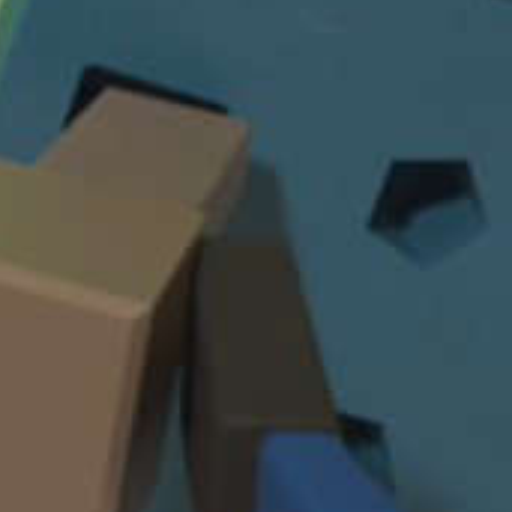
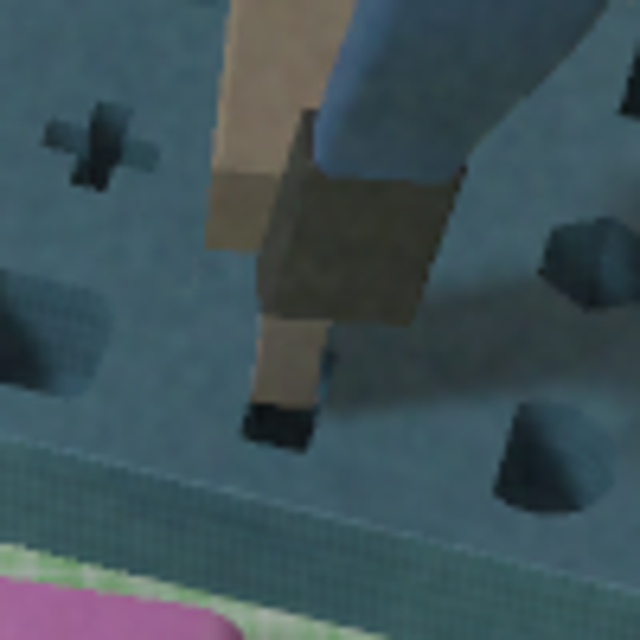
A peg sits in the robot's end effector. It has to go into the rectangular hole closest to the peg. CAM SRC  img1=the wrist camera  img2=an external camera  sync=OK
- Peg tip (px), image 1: (172, 140)
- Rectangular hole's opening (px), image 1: (146, 121)
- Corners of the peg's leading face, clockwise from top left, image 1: (104, 86), (254, 123), (240, 195), (92, 156)
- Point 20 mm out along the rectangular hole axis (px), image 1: (166, 192)
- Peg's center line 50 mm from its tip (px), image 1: (46, 309)
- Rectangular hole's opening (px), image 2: (288, 395)
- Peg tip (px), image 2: (289, 343)
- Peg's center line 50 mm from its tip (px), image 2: (315, 164)
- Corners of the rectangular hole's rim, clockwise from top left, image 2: (270, 336), (338, 352), (306, 455), (237, 438)
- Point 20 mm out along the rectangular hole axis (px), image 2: (307, 284)
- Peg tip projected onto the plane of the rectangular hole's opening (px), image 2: (282, 382)
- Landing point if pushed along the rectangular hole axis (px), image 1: (164, 116)
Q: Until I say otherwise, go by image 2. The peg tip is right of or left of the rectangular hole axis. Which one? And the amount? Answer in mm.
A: Left, 1 mm
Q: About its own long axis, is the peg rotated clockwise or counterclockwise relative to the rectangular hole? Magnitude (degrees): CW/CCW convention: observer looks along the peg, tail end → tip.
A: Counterclockwise, 9°
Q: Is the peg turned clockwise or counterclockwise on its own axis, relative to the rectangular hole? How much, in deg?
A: Counterclockwise, 9°
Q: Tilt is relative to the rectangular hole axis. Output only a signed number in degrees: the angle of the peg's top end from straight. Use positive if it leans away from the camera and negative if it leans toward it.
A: -19
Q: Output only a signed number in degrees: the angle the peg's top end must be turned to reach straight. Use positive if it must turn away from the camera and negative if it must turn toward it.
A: 19
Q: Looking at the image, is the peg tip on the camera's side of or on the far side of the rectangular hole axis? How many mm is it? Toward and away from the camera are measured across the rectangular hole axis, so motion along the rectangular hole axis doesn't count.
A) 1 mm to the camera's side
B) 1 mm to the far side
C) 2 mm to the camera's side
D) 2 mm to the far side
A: D
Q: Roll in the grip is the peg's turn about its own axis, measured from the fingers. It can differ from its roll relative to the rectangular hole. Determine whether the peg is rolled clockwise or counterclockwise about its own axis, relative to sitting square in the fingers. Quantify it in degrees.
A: Clockwise, 9°
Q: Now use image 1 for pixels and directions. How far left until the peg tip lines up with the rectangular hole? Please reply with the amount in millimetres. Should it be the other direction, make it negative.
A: 2
